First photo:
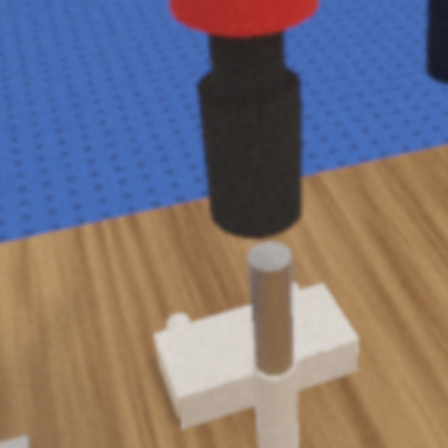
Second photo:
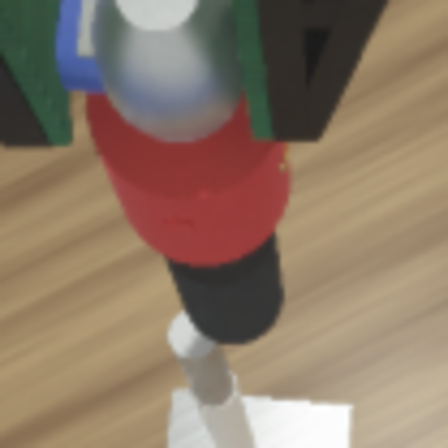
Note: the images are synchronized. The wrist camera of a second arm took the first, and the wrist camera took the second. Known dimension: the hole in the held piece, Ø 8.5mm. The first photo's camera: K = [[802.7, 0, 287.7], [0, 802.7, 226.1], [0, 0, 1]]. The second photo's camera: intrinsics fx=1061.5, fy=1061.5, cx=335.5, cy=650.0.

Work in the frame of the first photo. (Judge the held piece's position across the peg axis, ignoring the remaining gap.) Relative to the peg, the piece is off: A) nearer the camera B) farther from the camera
A

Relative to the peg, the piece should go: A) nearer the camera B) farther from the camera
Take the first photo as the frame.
B

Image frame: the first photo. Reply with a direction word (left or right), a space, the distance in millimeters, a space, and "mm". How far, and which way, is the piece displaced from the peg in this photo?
left 2 mm

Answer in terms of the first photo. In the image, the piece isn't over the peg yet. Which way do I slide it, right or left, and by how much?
Right, 2 mm
